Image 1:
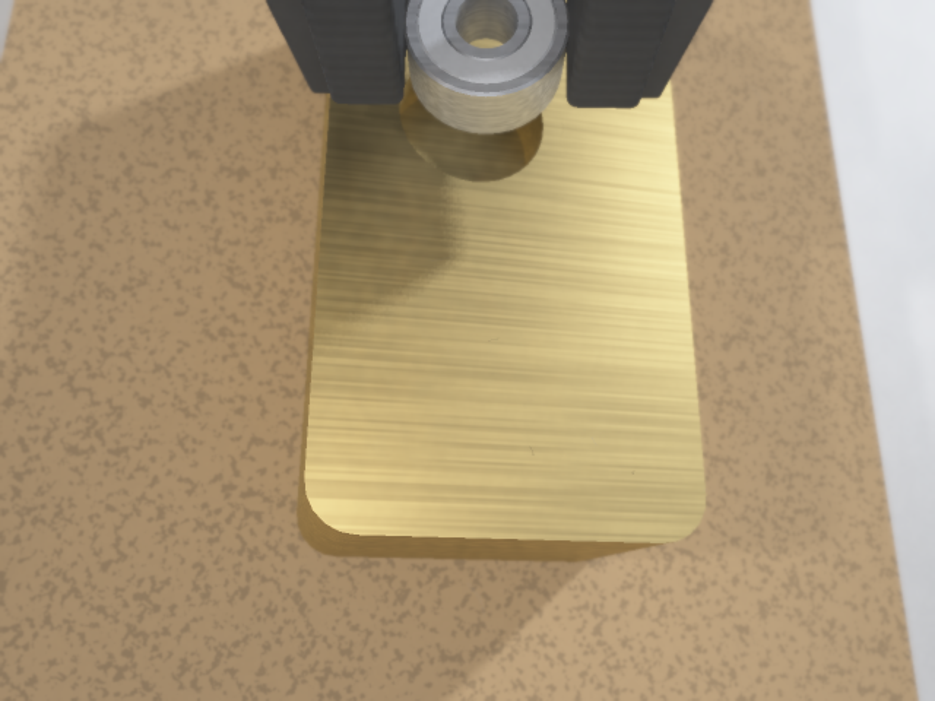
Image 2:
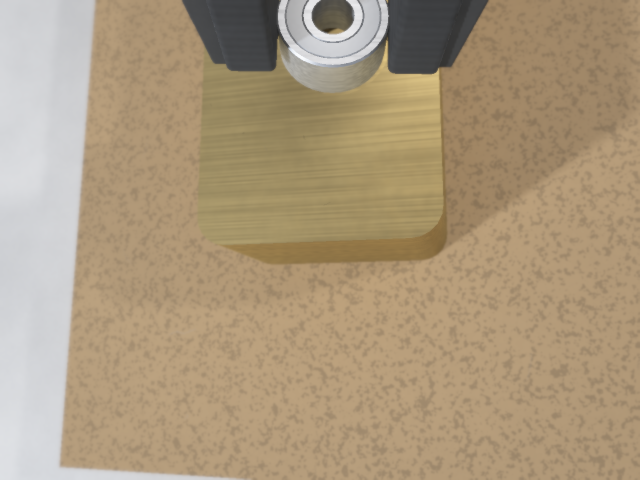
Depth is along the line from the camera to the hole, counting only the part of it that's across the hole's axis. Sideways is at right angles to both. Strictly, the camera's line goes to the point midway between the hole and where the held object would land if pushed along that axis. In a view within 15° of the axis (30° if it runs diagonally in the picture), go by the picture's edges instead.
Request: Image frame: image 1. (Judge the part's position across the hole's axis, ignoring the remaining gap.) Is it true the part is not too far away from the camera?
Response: No

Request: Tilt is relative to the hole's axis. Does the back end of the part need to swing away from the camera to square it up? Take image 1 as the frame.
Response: Yes

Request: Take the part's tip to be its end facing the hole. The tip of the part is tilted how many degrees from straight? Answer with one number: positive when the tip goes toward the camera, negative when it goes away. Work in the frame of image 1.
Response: -8.3°

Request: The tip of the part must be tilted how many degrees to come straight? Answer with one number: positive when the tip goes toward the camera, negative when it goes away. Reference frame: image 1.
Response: +8.3°

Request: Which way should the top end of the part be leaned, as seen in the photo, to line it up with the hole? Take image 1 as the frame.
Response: Right
